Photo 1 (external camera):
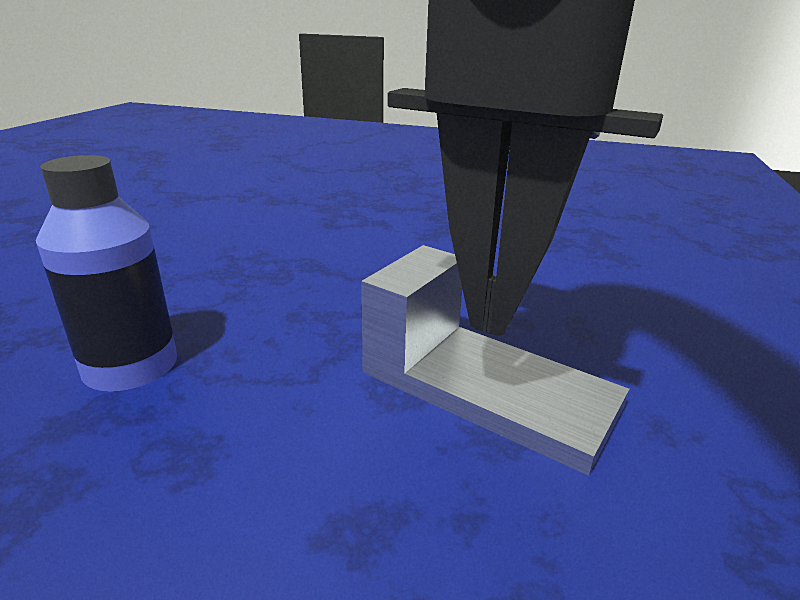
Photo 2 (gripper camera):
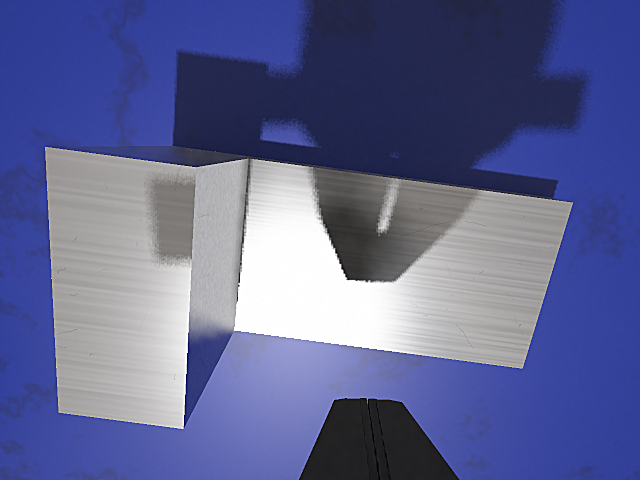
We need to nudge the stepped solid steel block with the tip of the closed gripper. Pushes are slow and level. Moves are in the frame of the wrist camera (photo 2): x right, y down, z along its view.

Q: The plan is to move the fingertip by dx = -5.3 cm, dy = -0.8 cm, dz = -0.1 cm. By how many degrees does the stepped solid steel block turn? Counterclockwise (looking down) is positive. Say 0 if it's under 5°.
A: -19
